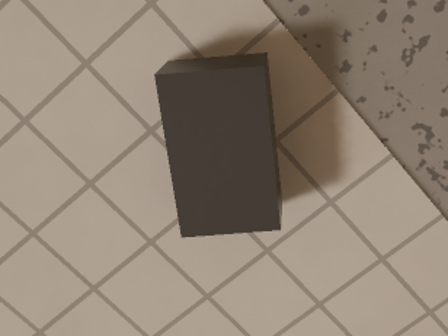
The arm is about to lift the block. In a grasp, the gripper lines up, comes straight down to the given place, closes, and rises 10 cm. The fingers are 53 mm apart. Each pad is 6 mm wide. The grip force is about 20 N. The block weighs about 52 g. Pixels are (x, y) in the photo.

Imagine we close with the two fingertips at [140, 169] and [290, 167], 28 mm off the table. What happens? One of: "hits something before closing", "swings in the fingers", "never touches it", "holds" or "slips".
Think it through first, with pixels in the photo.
Way in: clear.
Between the pads: nothing. They close 3 mm short of it.
Answer: never touches it
